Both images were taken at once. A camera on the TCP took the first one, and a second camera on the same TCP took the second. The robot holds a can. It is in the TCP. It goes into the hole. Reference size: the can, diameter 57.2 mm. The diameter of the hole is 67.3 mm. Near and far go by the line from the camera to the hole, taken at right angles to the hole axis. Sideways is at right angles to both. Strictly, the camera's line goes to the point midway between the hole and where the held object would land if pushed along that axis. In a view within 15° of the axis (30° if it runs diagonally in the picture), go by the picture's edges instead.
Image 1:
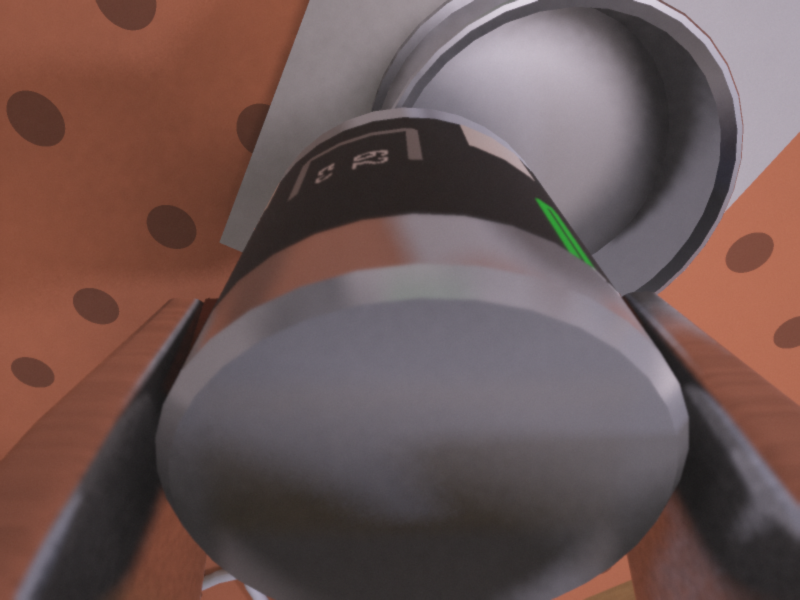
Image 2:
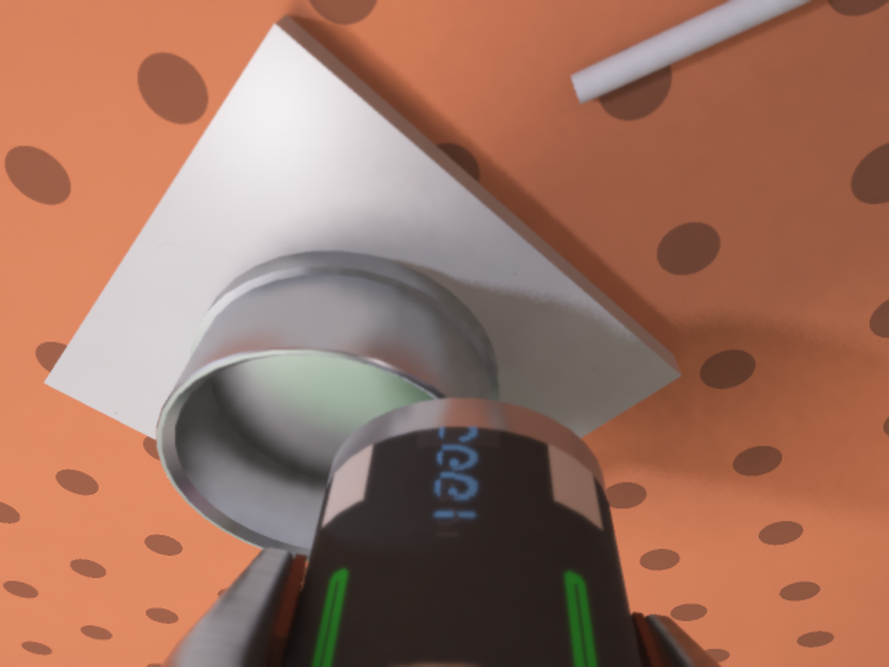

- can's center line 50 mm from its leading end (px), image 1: [419, 435]
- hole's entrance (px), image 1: [552, 198]
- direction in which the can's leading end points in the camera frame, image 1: [-0.02, -0.54, 0.84]
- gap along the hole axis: 3.5 mm
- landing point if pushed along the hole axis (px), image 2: [466, 474]
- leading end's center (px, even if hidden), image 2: [465, 487]
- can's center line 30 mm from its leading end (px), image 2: [462, 629]
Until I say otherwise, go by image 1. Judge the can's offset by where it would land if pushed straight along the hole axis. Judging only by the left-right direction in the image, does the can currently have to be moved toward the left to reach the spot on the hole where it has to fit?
No
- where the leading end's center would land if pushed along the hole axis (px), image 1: [406, 242]
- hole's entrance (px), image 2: [325, 476]
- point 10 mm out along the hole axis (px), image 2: [316, 514]
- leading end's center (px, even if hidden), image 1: [407, 249]
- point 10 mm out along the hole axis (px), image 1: [567, 218]
